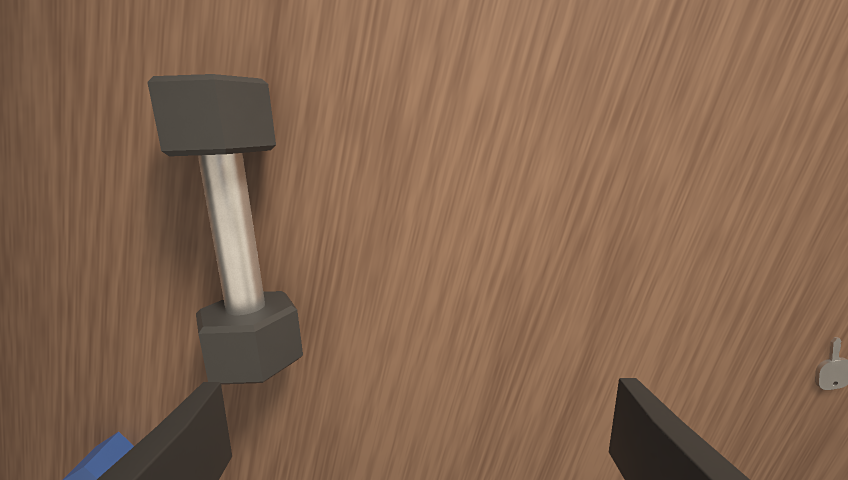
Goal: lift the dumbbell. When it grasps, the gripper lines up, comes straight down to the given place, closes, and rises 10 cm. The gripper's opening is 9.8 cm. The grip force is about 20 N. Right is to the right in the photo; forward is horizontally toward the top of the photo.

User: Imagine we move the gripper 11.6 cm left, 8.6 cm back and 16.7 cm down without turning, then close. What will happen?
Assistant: It swings in the fingers, since they grip too far from its center of mass.

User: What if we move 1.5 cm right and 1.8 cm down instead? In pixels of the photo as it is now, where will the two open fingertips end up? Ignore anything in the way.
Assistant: (306, 378) and (637, 375)

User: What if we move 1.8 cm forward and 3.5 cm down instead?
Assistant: (268, 298) and (571, 296)

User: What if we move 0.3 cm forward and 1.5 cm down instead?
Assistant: (249, 374) and (591, 371)
